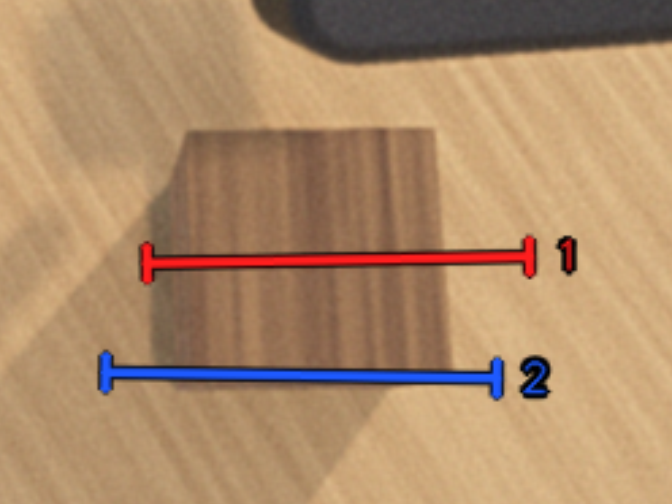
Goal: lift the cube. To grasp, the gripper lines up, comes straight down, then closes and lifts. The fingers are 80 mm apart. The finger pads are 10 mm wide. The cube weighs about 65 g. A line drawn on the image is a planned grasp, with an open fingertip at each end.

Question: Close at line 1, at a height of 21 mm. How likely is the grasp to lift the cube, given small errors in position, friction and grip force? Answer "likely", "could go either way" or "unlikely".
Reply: likely
